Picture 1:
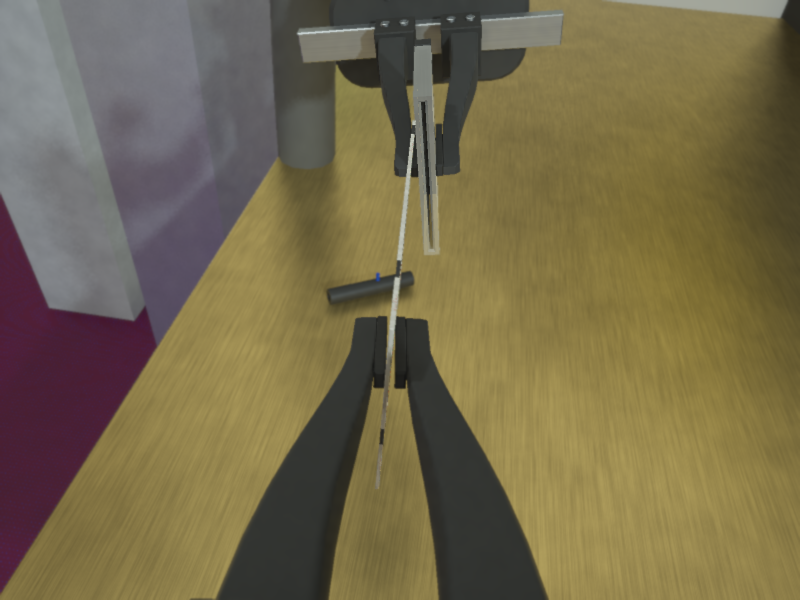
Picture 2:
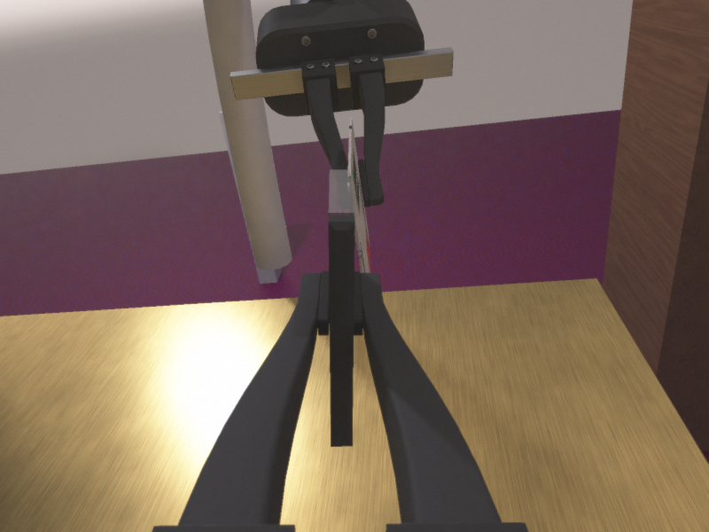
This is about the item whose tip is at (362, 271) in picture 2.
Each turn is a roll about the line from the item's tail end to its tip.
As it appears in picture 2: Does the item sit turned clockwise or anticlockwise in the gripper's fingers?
anticlockwise
